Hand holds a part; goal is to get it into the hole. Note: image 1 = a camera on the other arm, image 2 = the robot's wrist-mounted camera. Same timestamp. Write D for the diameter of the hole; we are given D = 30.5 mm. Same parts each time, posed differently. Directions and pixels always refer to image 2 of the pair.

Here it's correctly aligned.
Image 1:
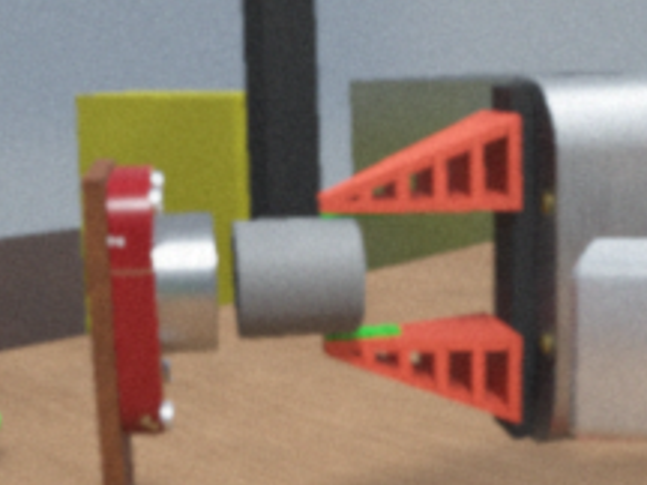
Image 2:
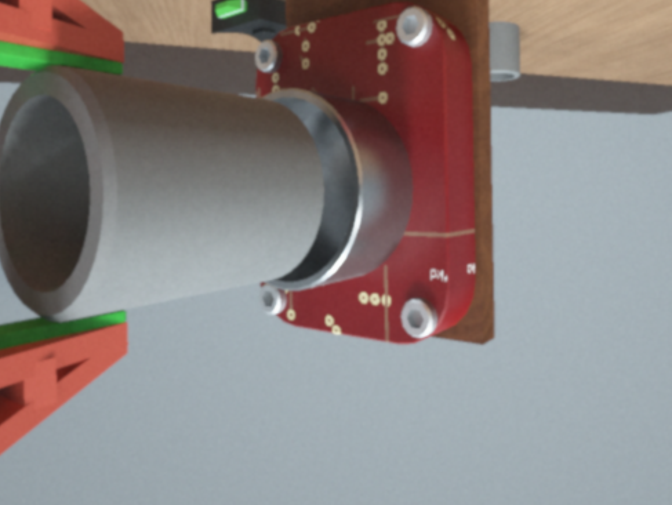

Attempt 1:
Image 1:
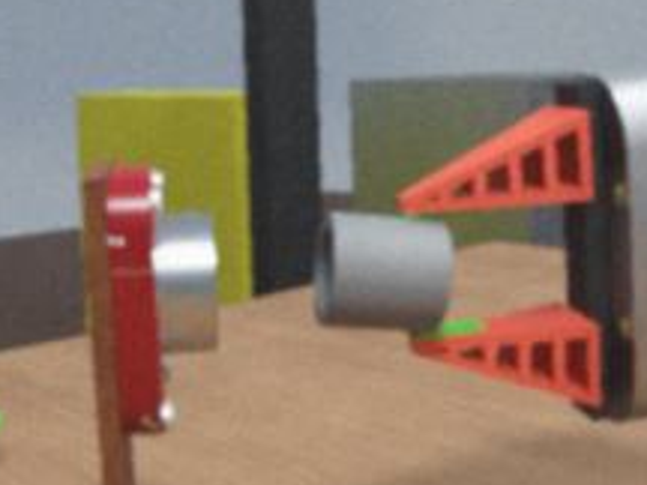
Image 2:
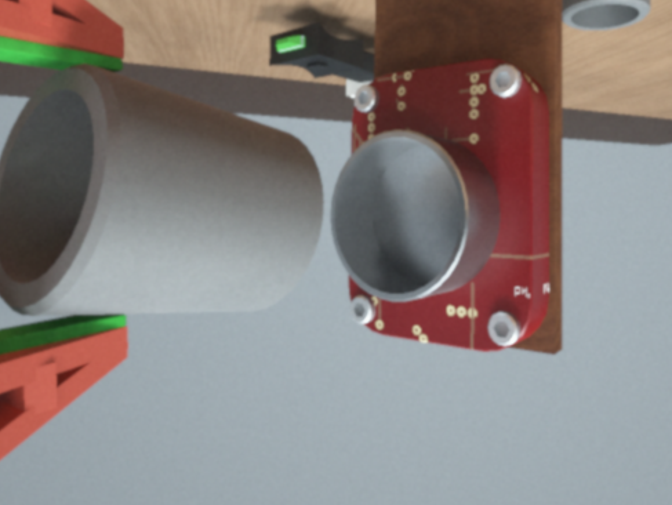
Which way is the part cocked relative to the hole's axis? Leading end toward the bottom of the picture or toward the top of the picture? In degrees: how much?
Down, 7.7°

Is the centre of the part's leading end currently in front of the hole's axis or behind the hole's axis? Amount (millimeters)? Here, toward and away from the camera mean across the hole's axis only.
Behind, 5.7 mm

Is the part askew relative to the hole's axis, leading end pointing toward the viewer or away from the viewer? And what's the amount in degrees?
Toward, 0.3°

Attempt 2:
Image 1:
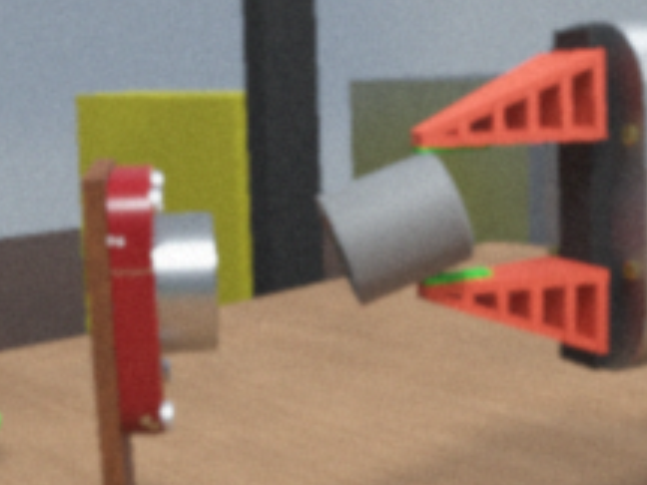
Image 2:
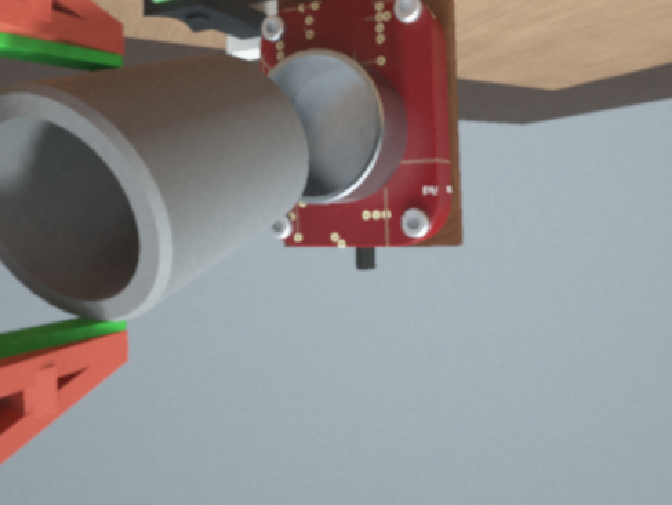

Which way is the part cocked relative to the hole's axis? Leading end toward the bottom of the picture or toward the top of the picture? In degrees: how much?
Up, 19.0°

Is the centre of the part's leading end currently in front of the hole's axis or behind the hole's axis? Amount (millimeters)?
In front, 4.7 mm

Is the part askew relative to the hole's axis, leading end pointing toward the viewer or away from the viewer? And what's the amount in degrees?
Away, 4.4°

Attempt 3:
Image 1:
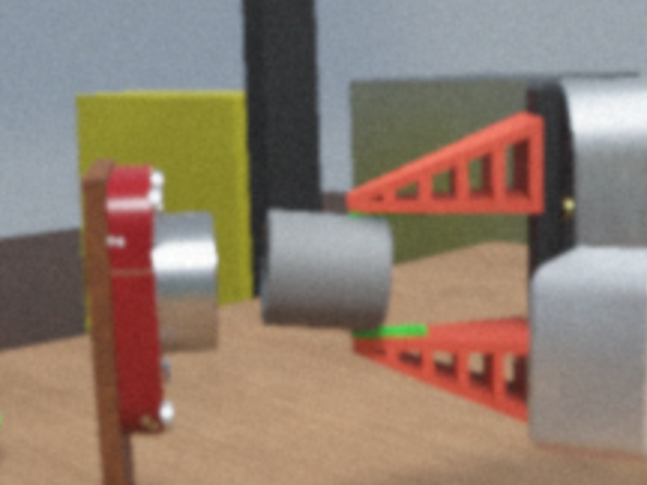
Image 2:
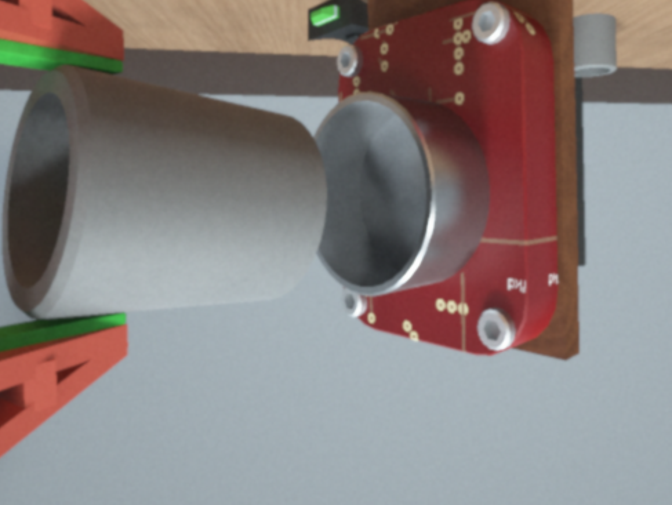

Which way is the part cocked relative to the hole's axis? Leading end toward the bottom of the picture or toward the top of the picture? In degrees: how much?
Down, 5.8°

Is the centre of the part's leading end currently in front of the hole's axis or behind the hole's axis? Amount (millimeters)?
Behind, 6.1 mm

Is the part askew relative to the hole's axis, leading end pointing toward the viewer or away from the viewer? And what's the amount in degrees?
Away, 2.6°
